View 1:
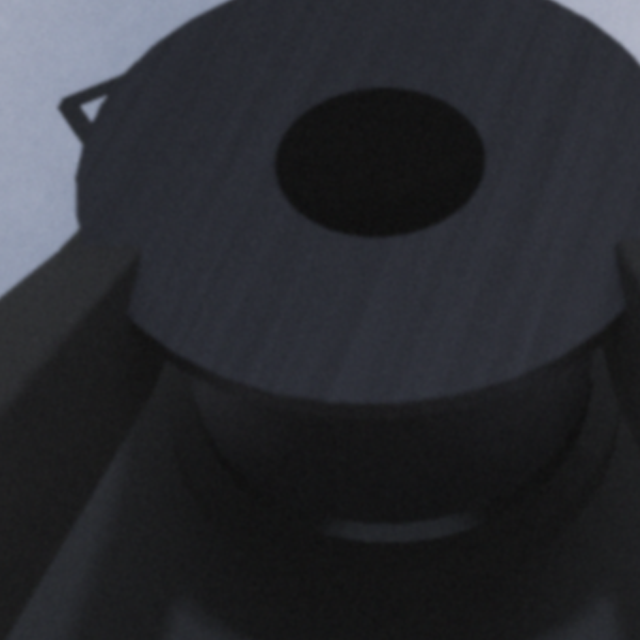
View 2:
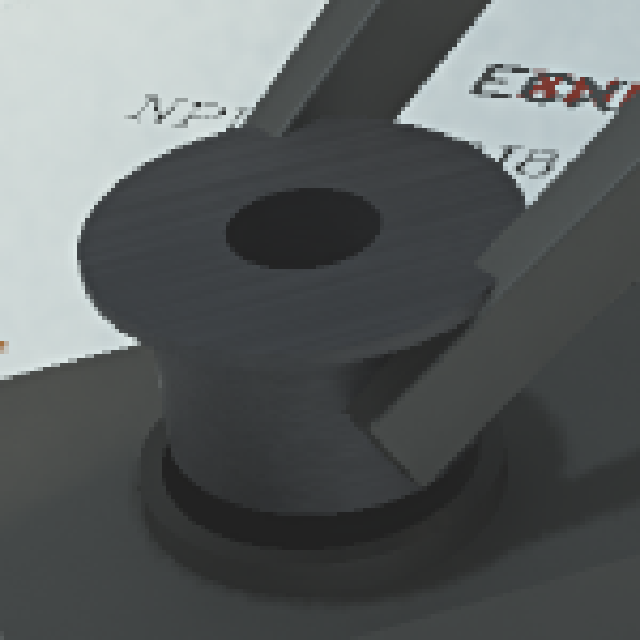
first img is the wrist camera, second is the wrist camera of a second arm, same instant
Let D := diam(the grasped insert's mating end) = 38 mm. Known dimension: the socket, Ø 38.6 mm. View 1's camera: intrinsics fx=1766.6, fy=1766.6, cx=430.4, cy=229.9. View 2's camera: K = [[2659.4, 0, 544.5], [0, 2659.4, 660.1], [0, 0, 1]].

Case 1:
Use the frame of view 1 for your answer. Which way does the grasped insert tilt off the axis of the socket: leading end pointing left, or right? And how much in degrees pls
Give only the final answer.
0°

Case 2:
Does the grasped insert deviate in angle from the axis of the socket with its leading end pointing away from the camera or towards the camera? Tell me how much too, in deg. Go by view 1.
0°

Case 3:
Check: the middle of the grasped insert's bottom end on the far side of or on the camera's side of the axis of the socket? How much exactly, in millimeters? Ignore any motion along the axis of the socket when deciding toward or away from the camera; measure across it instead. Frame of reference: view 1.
1 mm to the camera's side

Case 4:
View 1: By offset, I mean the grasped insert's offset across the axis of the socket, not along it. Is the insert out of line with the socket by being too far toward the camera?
Yes
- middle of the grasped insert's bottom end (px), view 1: (391, 355)
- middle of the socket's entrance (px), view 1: (393, 373)
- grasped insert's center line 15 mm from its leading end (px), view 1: (385, 250)
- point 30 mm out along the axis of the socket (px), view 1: (380, 155)
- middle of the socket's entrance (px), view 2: (321, 452)
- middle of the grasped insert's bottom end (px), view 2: (326, 419)
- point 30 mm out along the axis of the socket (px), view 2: (295, 237)
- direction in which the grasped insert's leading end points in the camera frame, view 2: [0.04, 0.76, 0.64]
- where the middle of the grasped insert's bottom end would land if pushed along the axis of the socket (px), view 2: (329, 448)
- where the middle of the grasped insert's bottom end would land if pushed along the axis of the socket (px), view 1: (393, 383)
